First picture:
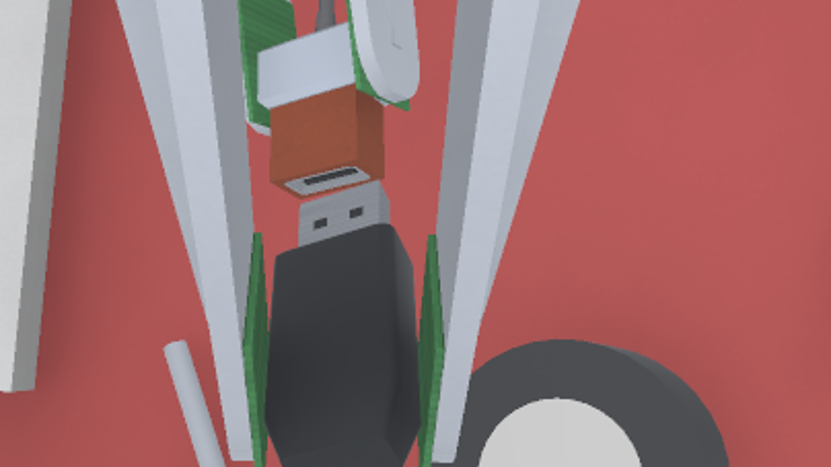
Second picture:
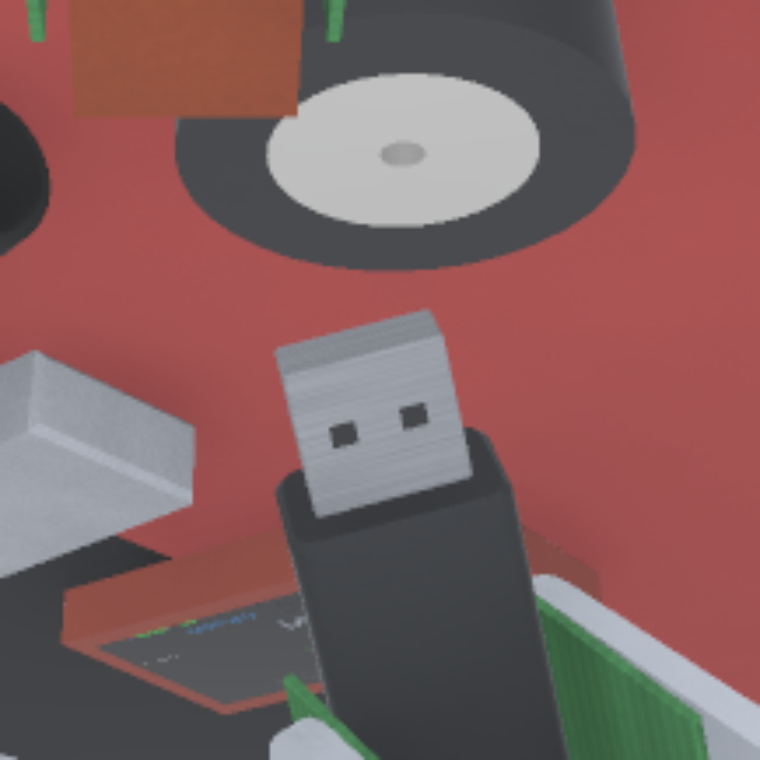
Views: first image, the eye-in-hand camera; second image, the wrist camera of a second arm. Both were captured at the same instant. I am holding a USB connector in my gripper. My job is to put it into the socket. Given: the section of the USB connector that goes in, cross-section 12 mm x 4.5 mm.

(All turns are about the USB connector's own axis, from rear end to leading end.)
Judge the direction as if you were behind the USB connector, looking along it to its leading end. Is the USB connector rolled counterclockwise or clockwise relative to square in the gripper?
counterclockwise
